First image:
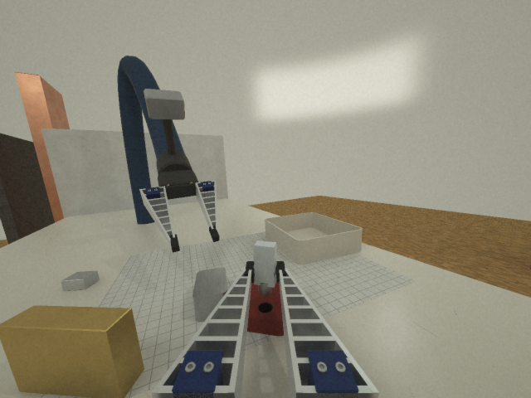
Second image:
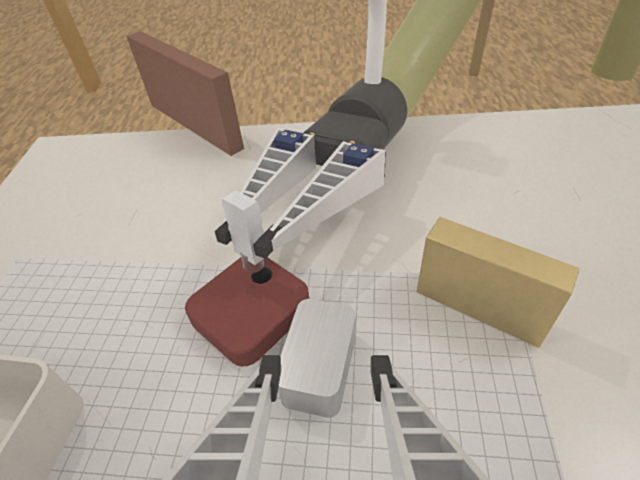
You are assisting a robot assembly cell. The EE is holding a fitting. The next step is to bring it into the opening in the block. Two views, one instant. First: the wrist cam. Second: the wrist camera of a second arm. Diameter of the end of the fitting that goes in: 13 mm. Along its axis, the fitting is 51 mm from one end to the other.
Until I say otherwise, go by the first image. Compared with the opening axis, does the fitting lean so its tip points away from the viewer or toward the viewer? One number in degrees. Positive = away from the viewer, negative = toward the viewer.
5
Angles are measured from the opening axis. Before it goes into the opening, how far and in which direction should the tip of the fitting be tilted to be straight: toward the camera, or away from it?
5° toward the camera
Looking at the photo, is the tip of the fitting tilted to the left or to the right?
To the left.
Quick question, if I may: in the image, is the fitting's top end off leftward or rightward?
It is off 3° rightward.
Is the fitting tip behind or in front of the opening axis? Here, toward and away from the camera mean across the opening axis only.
behind
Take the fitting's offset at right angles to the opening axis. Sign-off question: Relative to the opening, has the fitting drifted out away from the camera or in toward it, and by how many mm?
Out away from the camera, 4.2 mm
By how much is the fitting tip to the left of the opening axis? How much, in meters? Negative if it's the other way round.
-0.0008
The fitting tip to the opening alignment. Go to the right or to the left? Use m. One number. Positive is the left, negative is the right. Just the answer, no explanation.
0.0008
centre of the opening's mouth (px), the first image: (265, 307)
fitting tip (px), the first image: (265, 291)
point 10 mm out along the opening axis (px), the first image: (264, 298)
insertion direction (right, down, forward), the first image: [0.05, 0.98, 0.19]
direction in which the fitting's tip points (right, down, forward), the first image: [0.00, 0.96, 0.28]
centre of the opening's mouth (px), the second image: (261, 275)
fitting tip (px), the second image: (253, 265)
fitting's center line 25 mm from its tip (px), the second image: (247, 235)
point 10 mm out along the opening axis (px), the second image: (259, 265)
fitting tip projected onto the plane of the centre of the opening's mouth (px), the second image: (257, 279)
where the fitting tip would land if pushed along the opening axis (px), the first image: (266, 304)
